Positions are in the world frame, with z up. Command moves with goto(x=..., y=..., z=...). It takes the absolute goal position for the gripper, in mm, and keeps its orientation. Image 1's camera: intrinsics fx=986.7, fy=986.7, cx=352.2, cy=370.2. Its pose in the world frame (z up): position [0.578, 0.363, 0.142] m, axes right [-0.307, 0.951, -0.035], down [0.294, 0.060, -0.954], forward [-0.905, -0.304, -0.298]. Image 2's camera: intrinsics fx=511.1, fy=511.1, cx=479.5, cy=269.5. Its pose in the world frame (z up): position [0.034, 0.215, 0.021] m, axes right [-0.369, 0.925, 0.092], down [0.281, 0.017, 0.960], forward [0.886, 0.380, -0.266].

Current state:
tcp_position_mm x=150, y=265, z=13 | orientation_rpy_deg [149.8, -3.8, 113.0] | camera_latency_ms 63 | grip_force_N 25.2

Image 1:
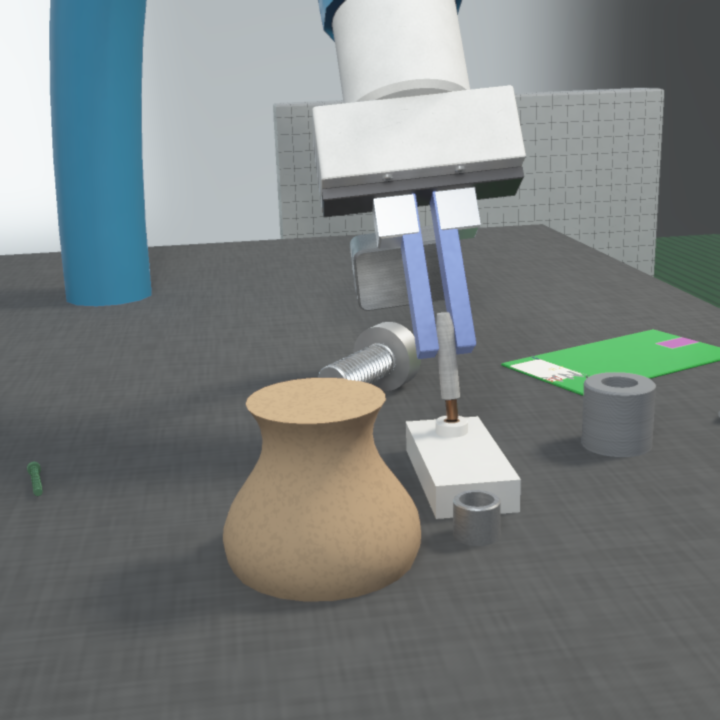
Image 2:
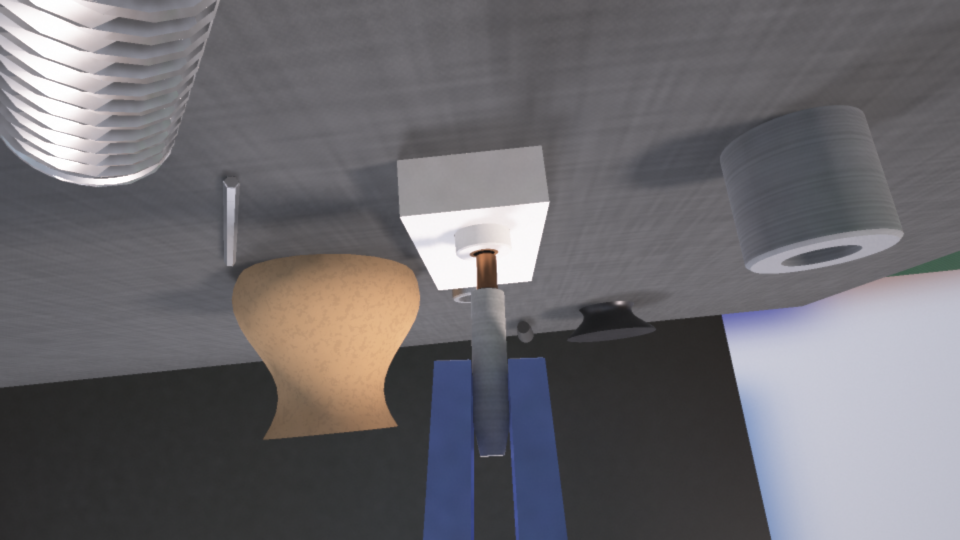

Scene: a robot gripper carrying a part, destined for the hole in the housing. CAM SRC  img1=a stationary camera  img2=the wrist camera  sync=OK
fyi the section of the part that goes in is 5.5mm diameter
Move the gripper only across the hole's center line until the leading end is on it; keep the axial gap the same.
goto(x=150, y=264, z=13)
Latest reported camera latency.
63 ms
